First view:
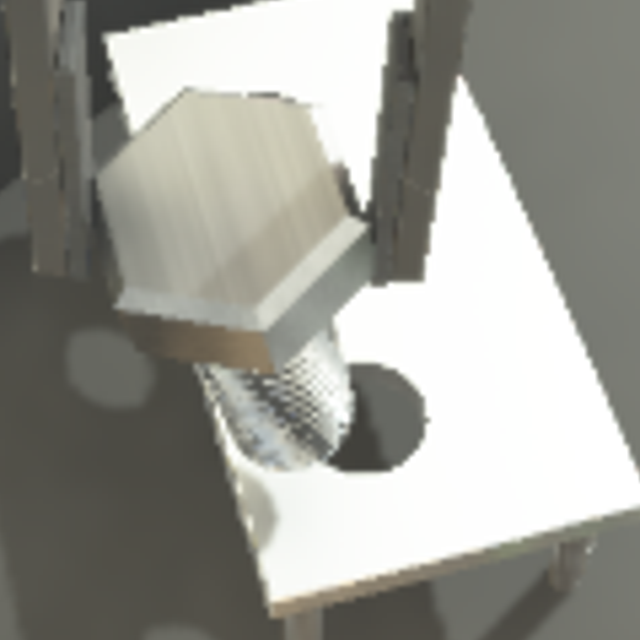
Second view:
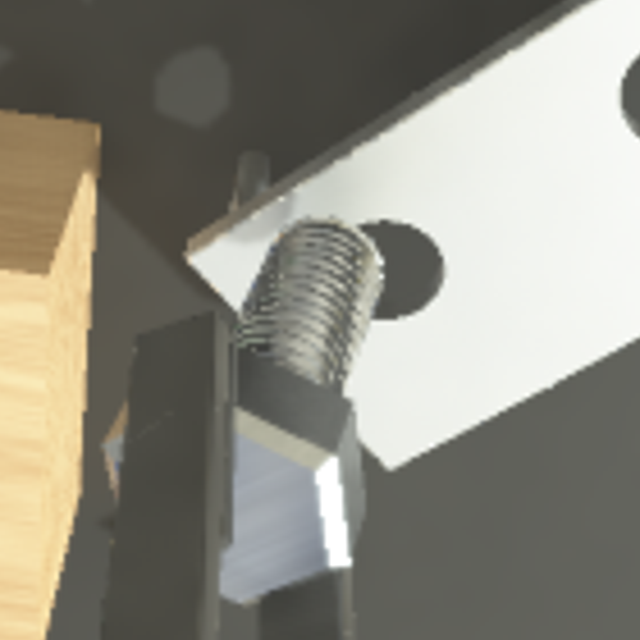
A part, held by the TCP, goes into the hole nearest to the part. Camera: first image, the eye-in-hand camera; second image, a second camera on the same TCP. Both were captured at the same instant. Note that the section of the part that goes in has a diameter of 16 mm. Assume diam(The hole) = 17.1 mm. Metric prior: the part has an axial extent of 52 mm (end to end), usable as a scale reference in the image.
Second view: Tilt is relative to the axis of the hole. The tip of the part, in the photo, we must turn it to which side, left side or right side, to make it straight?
left
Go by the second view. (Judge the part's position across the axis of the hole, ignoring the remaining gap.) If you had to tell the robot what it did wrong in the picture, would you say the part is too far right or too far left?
I'd say it's too far left.
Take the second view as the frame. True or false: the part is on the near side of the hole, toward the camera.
True
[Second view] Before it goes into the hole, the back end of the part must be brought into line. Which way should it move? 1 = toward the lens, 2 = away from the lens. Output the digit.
2
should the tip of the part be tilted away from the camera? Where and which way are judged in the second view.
no
